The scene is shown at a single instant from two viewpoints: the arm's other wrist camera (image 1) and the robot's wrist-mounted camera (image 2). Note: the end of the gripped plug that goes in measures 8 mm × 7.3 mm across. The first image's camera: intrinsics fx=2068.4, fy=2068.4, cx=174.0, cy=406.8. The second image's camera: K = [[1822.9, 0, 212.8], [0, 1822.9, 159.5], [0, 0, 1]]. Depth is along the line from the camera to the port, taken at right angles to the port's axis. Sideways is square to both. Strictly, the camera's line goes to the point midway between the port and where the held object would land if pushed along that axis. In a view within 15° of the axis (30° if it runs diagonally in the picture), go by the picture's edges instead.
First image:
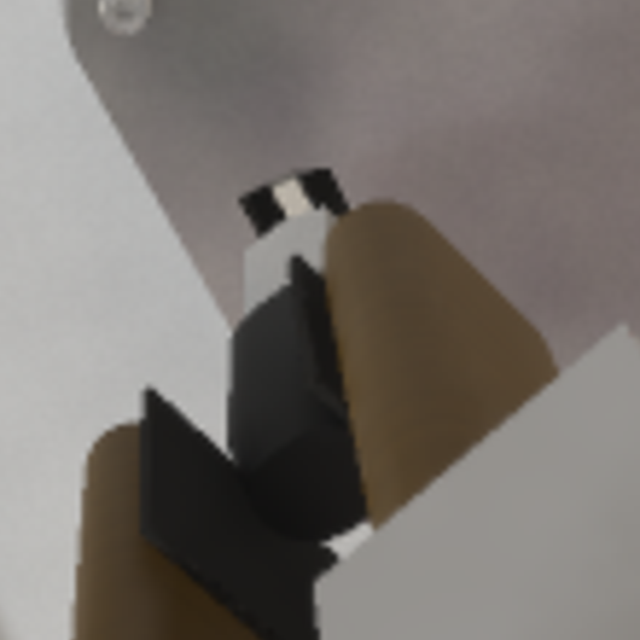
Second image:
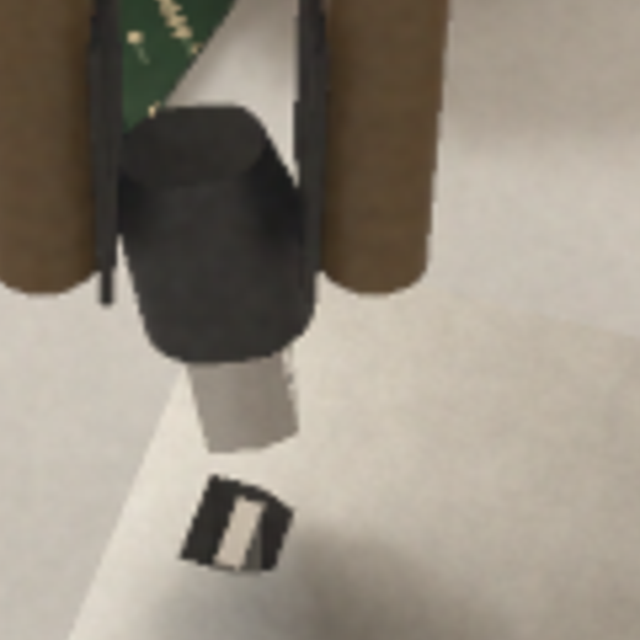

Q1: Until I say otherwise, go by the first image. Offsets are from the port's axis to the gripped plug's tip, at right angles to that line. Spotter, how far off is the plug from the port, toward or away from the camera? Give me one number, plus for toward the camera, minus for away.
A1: +3.6 mm

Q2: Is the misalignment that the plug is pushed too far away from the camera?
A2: No

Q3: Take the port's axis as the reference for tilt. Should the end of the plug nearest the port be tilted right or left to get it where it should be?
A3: left

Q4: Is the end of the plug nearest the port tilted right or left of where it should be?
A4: right

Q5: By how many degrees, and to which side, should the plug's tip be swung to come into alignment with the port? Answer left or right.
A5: 10 degrees, left

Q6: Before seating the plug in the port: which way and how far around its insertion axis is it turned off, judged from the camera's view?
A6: counterclockwise 18°
